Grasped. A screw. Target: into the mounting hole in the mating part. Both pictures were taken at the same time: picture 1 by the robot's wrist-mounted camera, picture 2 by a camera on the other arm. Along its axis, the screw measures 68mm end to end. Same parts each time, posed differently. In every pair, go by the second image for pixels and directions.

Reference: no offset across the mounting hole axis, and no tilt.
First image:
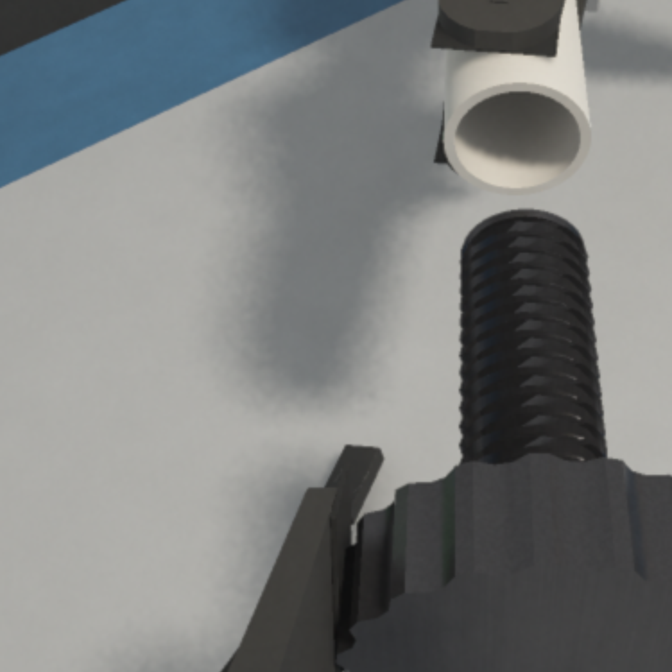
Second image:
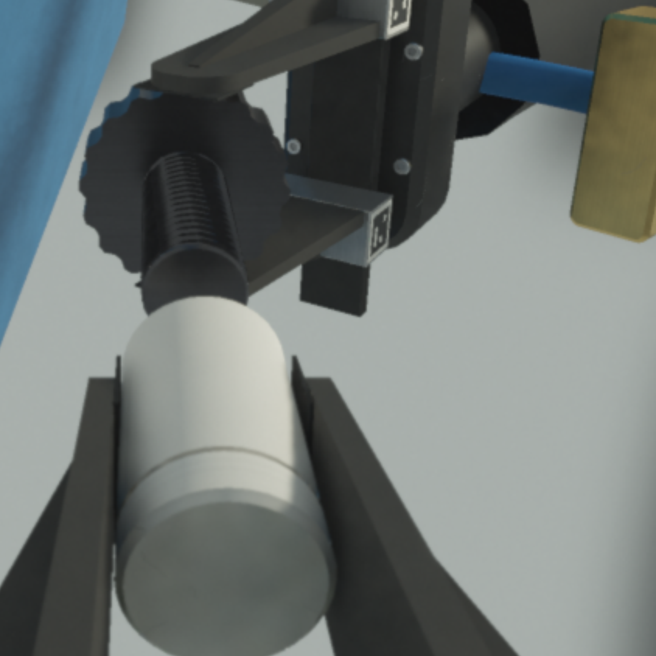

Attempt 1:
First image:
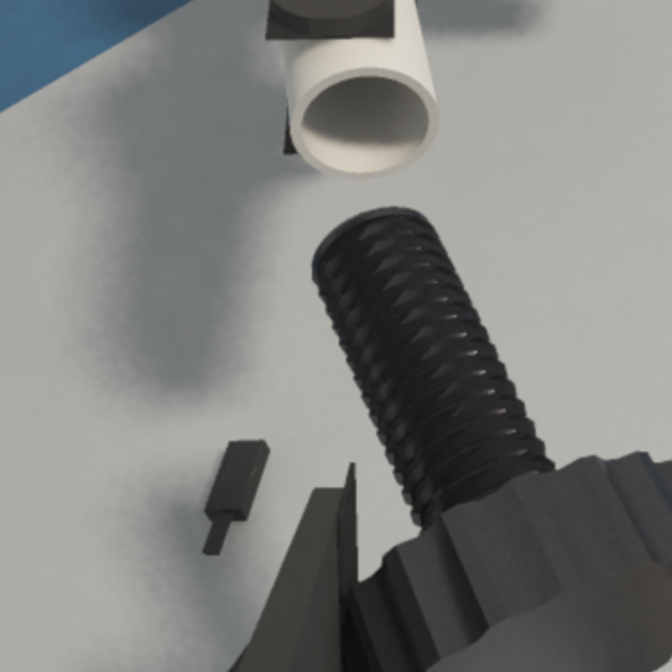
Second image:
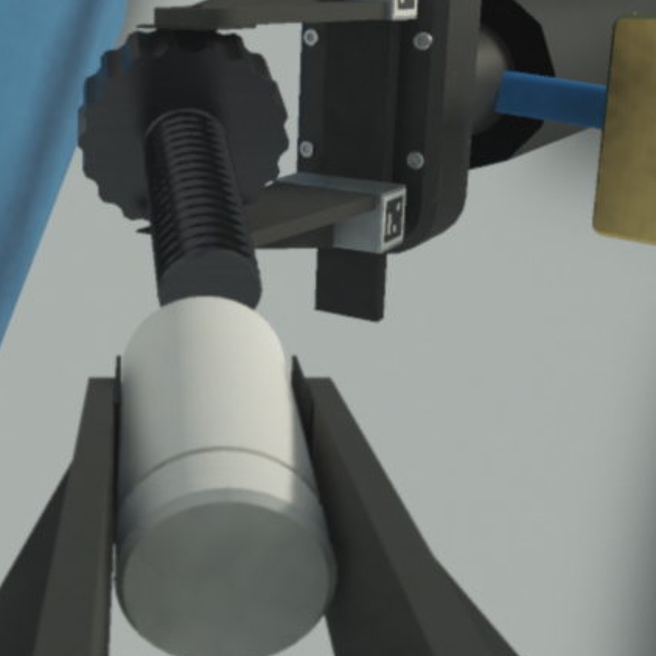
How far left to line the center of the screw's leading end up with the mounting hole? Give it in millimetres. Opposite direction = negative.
+2.7
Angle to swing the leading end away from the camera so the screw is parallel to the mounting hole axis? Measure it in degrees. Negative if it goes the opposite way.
-13
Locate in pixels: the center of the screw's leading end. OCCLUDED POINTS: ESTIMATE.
[210, 294]
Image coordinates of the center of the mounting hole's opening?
[203, 369]
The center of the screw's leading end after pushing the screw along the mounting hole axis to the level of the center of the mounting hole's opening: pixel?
[222, 381]
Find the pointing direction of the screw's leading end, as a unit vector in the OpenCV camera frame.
[0.06, 0.57, -0.82]

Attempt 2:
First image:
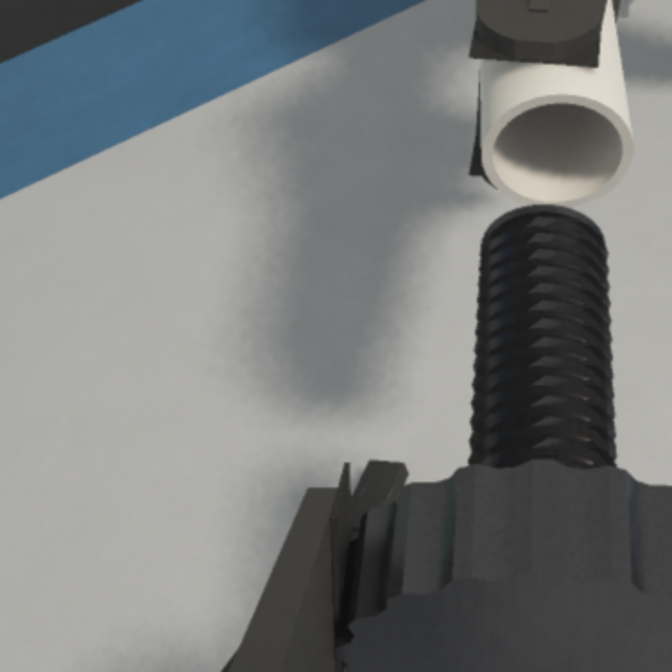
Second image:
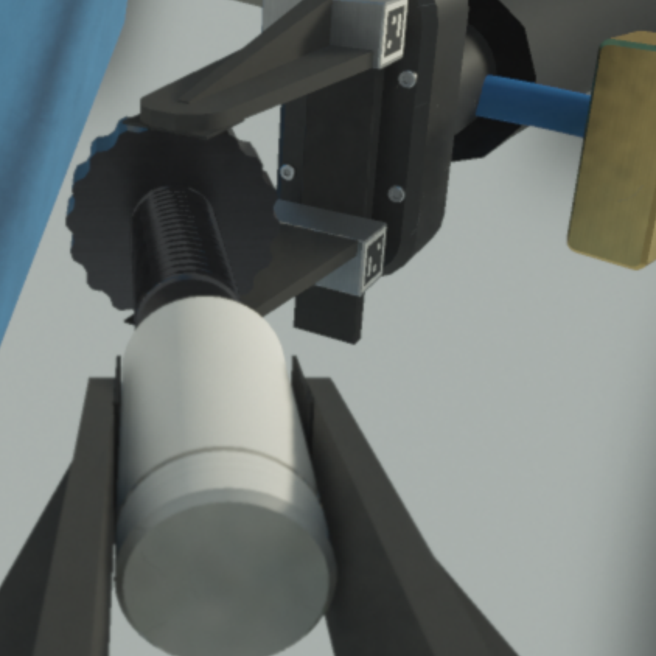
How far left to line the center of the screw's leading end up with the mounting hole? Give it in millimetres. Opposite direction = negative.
-1.4
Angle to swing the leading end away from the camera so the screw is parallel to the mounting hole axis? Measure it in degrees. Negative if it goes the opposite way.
+3
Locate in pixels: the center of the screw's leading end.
[190, 327]
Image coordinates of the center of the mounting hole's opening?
[203, 369]
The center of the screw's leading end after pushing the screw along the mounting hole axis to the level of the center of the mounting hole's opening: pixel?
[195, 387]
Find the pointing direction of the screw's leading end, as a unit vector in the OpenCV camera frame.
[0.03, 0.32, -0.95]

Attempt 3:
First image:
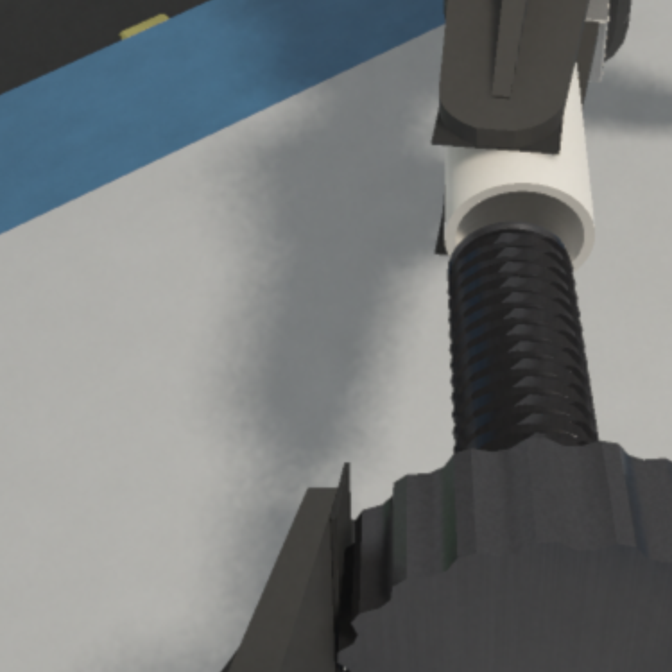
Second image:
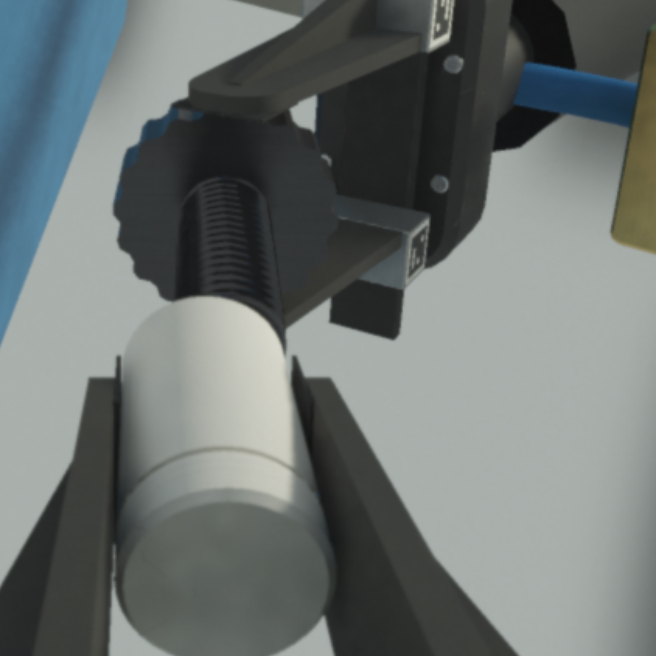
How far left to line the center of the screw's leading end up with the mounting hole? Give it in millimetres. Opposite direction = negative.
+4.4
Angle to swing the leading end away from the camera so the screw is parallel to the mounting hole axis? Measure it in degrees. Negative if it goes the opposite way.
-2
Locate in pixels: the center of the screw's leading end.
[228, 348]
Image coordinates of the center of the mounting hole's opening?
[203, 369]
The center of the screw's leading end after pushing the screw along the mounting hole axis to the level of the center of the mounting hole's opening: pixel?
[233, 382]
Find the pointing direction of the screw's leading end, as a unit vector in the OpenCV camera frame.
[-0.06, 0.40, -0.91]

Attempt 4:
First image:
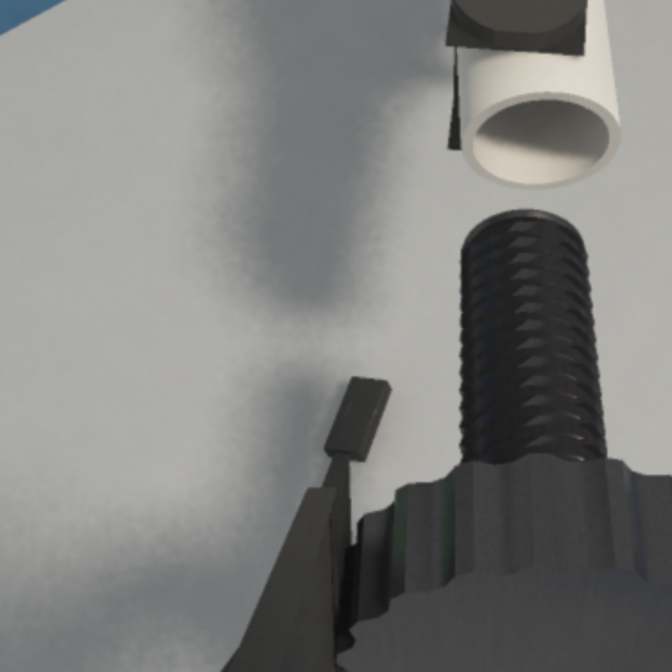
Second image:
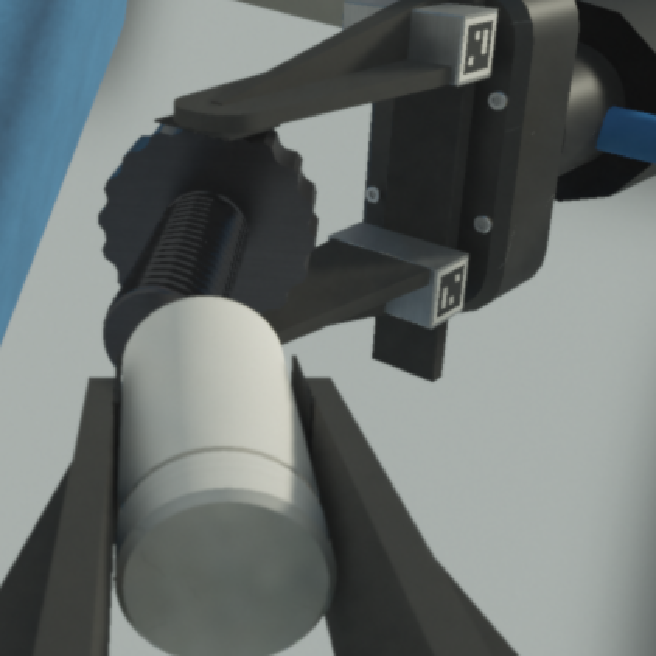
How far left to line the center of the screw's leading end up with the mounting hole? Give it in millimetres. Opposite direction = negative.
-7.2
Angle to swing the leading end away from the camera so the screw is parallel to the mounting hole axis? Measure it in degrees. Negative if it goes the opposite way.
+3
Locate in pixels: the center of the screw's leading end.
[156, 341]
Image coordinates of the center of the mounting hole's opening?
[203, 369]
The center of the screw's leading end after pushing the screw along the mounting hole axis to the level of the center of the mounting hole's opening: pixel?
[157, 389]
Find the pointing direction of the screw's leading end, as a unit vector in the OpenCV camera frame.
[-0.20, 0.33, -0.92]
